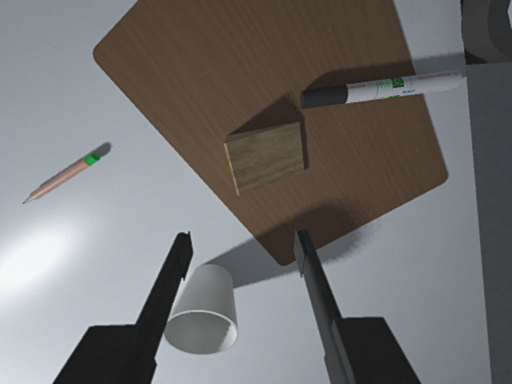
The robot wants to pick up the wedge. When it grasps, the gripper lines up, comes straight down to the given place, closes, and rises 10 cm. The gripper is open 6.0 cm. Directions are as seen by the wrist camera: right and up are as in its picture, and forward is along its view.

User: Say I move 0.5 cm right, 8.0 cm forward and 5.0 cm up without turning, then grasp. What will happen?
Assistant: The fingers miss it, and close on air.
